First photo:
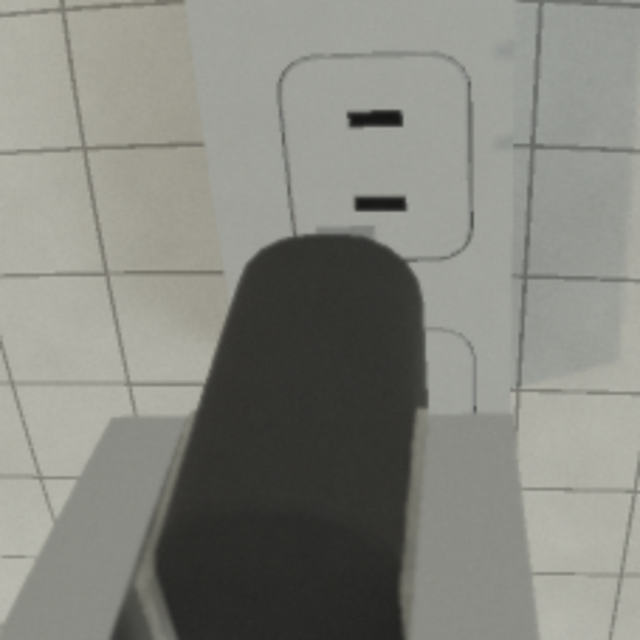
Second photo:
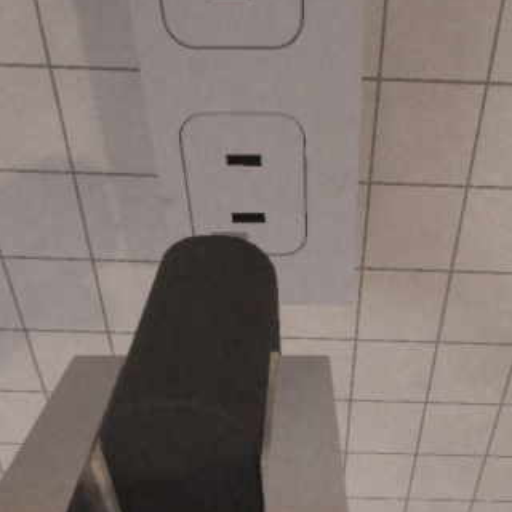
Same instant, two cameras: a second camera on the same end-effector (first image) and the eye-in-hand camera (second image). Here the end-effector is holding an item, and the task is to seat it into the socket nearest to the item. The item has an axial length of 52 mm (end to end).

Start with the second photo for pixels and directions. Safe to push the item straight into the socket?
Yes. It's lined up and straight, so push it straight in.
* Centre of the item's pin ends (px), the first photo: (351, 280)
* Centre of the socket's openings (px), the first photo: (377, 162)
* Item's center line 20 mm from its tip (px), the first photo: (331, 391)
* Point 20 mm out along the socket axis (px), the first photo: (362, 234)
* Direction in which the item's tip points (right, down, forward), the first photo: [-0.01, -0.68, 0.74]
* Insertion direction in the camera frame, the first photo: [0.00, -0.68, 0.74]
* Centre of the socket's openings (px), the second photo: (246, 189)
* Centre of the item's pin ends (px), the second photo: (233, 267)
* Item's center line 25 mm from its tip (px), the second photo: (215, 356)
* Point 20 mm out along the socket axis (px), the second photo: (237, 237)
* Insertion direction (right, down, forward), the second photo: [0.00, -0.67, 0.74]
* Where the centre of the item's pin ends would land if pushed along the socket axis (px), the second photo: (247, 190)
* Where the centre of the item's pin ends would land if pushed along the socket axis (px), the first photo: (375, 161)
